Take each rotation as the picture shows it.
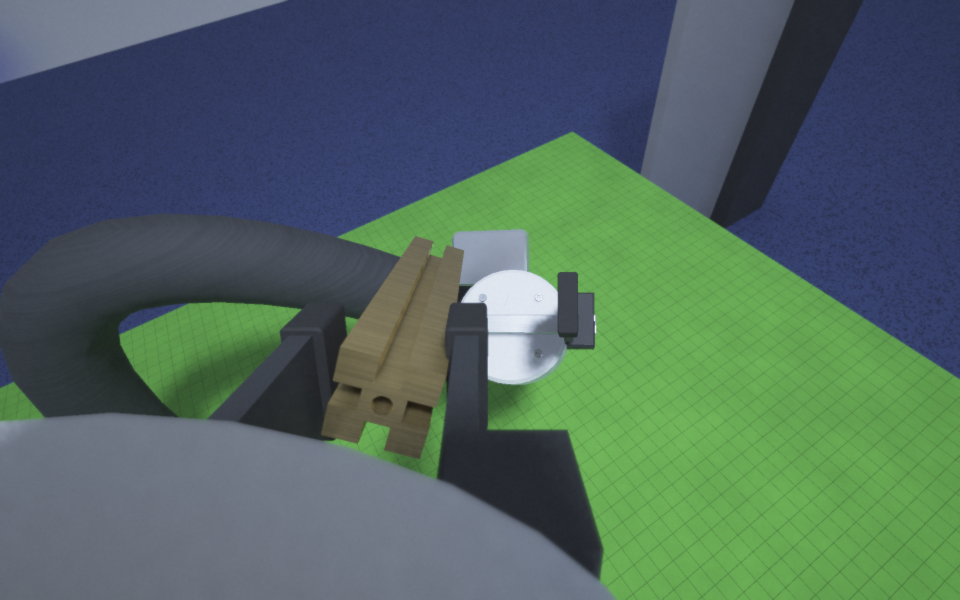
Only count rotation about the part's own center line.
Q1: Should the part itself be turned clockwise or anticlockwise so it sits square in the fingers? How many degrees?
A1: Anticlockwise, 17 deg

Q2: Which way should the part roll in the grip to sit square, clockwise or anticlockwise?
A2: Anticlockwise
